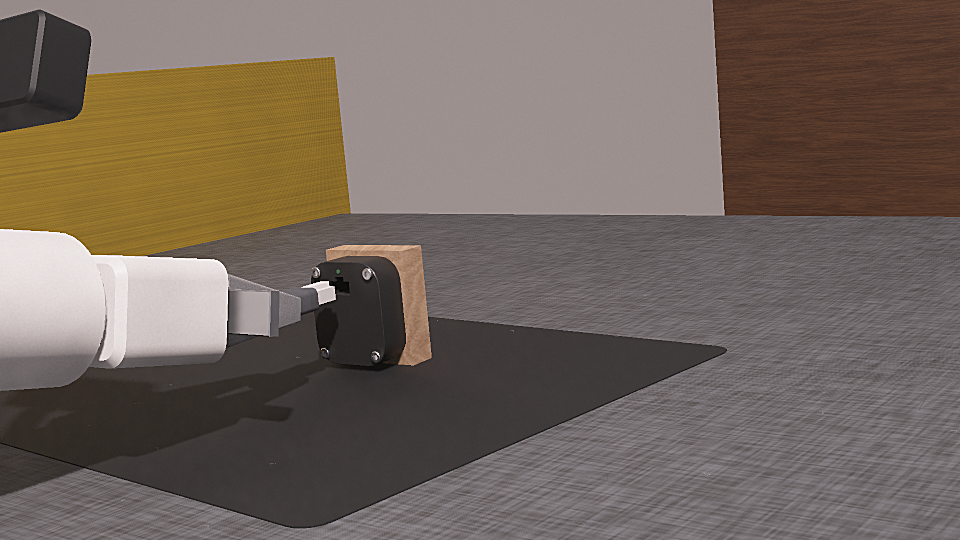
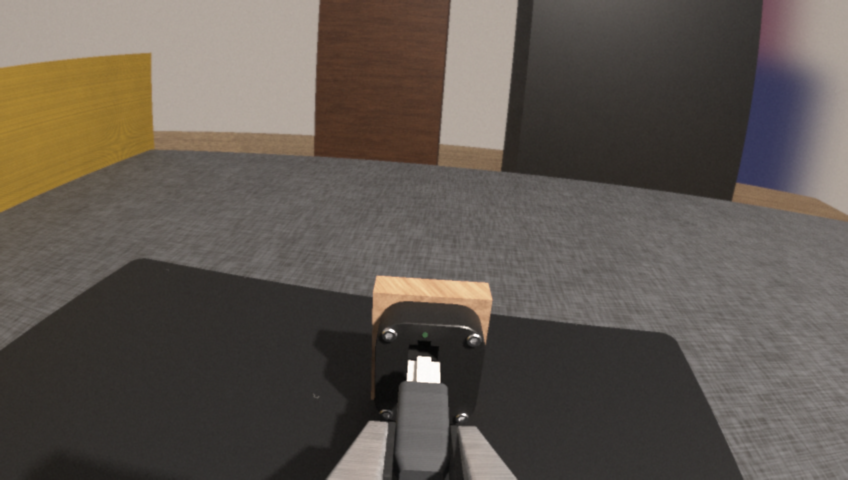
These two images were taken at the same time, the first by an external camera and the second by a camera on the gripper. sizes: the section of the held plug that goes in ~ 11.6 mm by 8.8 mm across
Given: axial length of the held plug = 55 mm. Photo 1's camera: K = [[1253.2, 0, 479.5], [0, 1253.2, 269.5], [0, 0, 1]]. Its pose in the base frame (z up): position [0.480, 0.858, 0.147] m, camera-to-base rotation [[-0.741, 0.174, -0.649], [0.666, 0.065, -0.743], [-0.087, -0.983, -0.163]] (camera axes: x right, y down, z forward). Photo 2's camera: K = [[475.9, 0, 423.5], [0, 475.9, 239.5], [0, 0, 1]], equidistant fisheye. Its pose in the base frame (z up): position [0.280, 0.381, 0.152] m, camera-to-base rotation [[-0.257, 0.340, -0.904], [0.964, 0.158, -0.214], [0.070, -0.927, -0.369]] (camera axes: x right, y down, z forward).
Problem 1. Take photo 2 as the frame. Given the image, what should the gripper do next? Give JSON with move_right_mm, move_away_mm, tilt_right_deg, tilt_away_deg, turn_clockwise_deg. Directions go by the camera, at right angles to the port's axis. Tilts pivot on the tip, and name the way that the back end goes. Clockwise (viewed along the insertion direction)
{"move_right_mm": -0.1, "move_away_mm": 0.0, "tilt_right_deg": 0, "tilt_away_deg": 0, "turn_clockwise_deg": 0}
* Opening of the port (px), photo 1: (340, 288)
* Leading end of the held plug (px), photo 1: (326, 292)
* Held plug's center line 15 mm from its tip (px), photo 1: (306, 298)
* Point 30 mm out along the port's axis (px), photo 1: (300, 300)
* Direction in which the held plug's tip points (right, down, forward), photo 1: [0.56, -0.18, 0.81]
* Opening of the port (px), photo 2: (423, 352)
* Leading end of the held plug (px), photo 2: (423, 368)
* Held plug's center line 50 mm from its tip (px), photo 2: (421, 467)
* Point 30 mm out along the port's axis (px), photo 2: (422, 401)
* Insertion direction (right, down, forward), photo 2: [0.01, -0.37, 0.93]
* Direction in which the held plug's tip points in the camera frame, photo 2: [0.01, -0.37, 0.93]
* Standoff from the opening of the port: 10.5 mm
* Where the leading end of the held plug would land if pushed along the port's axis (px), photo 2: (423, 352)
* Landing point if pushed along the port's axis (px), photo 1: (340, 288)
